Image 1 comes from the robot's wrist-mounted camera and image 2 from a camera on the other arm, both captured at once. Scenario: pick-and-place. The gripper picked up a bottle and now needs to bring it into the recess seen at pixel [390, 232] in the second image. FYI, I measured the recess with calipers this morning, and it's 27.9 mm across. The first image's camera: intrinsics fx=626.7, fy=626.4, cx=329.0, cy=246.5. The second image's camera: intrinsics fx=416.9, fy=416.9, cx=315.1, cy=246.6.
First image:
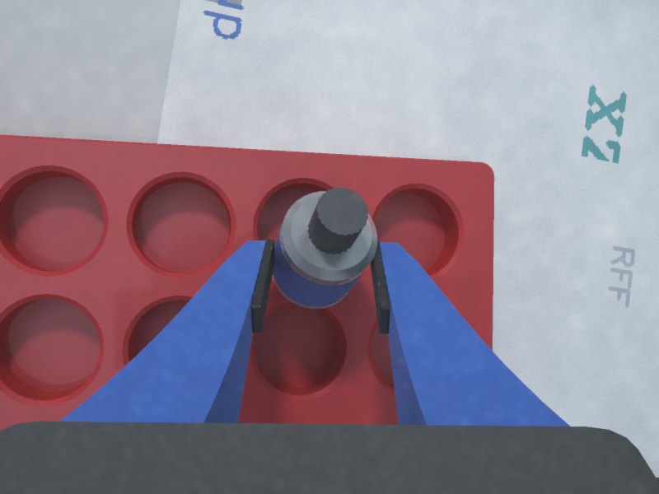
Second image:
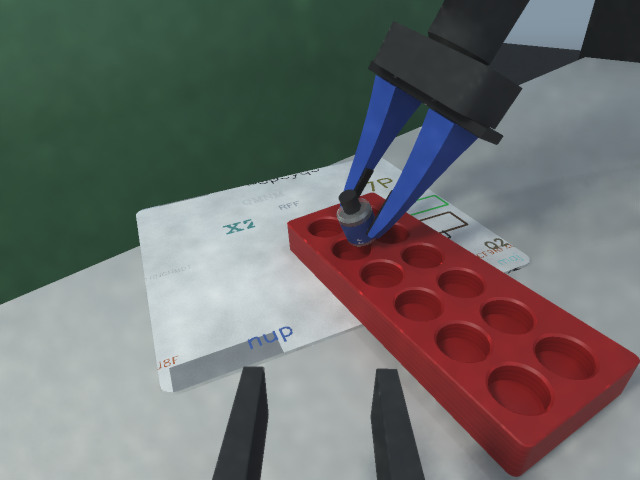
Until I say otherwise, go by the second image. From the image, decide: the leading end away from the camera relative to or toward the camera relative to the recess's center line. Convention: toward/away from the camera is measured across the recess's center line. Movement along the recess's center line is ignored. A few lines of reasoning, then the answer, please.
Leading end at (363,235), recess at (390,232)
Gap along the axis ≈ 5.1 mm
Pushed straight in, it lands at (363,241)
Its miss has a component of 9.8 px toward the camera
Scale that way ≈ 0.74 px/mm
Offset = 9.8 / 0.74 = 13.2 mm
Answer: toward
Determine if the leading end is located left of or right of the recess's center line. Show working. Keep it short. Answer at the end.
Leading end at (363,235), recess at (390,232)
Gap along the axis ≈ 5.1 mm
Pushed straight in, it lands at (363,241)
Its miss has a component of 25.9 px left
Scale that way ≈ 1.35 px/mm
Offset = 25.9 / 1.35 = 19.2 mm
Answer: left
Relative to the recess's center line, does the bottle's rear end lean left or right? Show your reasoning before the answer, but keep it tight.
Leading end at (363,235)
30 mm back along its center line: (351,205)
If it were straight, that would be at (364,199)
The difference has a component of 12.4 px left
At about 1.46 px/mm, that's 12.4 / 1.46 = 8.5 mm
Its rear end leans asin(8.5 / 30) = 16° that way, so its leading end points right
Answer: left
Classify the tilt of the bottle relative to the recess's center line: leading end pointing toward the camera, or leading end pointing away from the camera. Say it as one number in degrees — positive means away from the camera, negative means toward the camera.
12
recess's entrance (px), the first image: (301,348)
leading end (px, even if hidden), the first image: (311,270)
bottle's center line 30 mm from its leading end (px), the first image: (334,227)
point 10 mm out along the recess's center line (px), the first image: (307,353)
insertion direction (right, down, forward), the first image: [-0.20, 0.03, 0.98]
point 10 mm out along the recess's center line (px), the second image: (390,221)
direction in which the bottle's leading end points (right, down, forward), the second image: [0.36, 0.66, 0.66]
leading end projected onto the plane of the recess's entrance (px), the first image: (308,269)
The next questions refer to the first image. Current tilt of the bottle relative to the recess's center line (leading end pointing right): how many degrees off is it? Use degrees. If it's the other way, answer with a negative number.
-1
